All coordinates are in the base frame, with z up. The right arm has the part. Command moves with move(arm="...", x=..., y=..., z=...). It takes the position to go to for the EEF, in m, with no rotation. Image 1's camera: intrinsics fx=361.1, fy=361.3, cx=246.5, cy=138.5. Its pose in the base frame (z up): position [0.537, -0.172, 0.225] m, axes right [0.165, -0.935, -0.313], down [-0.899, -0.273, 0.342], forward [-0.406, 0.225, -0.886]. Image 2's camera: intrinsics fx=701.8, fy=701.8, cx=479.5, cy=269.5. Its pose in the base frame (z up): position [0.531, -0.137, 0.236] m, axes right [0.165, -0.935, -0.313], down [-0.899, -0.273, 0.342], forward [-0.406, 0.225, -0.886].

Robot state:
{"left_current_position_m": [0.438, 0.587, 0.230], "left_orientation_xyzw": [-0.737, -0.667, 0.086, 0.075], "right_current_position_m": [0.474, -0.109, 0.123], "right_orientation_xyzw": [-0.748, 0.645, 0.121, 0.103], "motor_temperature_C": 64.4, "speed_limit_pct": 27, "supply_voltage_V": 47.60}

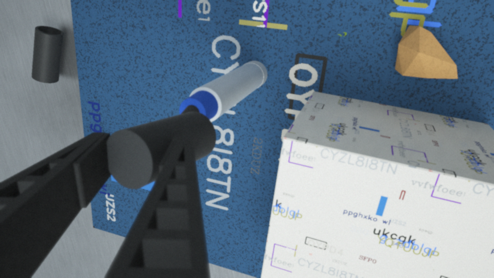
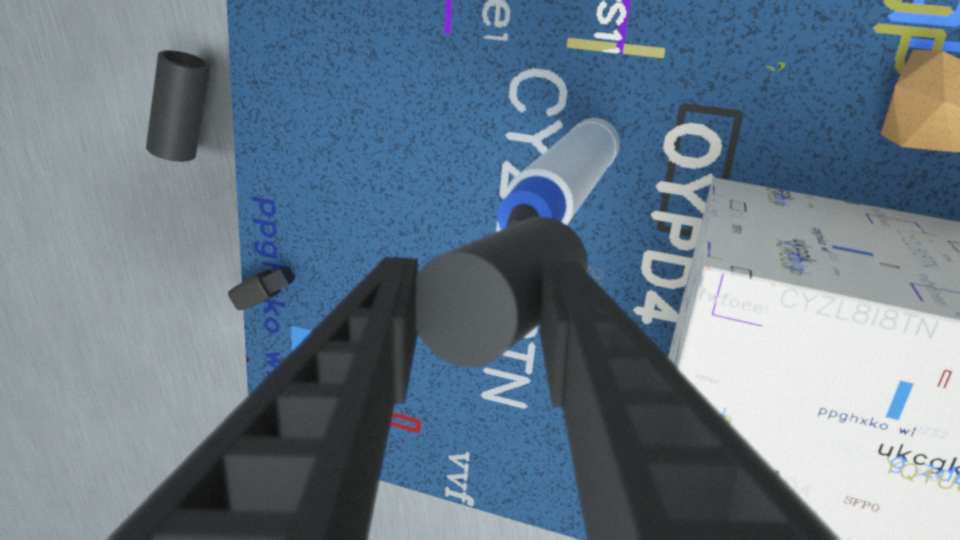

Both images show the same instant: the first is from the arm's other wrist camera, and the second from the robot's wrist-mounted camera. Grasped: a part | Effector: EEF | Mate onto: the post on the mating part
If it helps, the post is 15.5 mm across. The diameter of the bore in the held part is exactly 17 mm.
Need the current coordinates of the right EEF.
[0.474, -0.109, 0.123]
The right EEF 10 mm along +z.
move(arm="right", x=0.474, y=-0.109, z=0.133)
